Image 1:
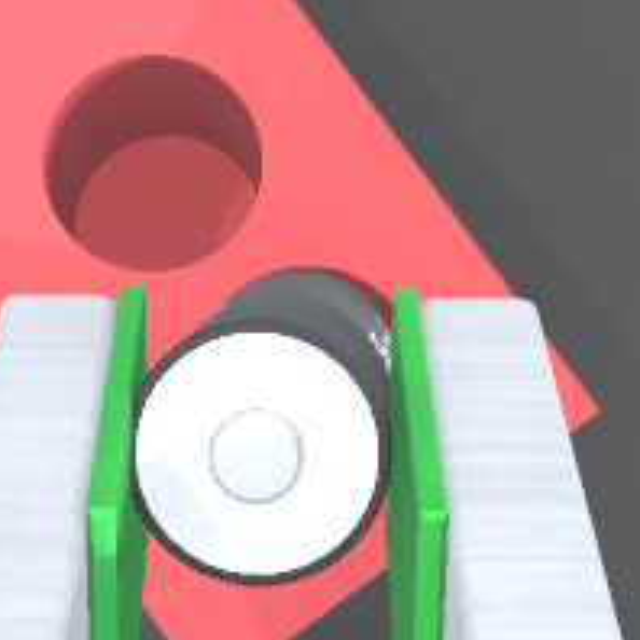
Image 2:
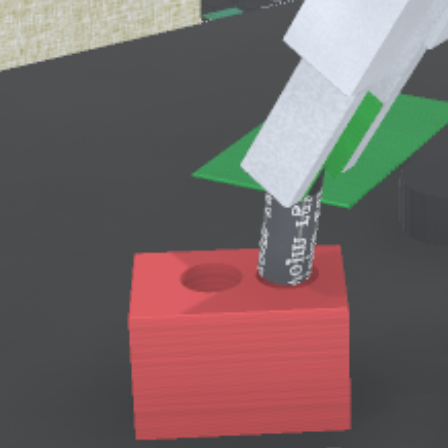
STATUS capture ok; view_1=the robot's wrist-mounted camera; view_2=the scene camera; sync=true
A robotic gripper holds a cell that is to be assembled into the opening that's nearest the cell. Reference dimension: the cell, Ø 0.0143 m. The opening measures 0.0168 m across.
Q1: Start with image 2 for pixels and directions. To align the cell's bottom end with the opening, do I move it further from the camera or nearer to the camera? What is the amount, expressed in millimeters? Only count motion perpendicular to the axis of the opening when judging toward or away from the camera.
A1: 0 mm

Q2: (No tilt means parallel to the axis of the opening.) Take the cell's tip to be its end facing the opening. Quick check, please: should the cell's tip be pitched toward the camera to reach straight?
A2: Yes

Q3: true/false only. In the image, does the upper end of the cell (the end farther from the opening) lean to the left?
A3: false

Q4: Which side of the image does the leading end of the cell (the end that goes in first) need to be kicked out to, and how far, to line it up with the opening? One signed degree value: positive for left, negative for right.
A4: -7°

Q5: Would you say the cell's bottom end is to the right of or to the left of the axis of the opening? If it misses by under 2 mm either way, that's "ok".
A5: ok
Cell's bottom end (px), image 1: (300, 366)
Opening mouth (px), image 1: (308, 376)
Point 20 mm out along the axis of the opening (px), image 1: (314, 345)
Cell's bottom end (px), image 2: (284, 269)
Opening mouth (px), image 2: (287, 274)
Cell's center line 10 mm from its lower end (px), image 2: (288, 239)
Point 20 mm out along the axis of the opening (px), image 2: (285, 205)
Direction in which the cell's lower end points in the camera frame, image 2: [-0.13, 0.86, 0.49]
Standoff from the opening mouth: 1 mm
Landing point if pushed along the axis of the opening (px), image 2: (284, 274)
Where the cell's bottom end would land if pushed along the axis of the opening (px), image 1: (299, 368)

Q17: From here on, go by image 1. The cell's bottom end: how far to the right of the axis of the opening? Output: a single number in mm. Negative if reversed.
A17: -1

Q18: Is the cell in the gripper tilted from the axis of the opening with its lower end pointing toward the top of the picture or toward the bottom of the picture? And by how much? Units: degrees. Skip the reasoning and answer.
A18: 11° up

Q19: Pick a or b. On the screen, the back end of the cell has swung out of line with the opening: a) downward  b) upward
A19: a
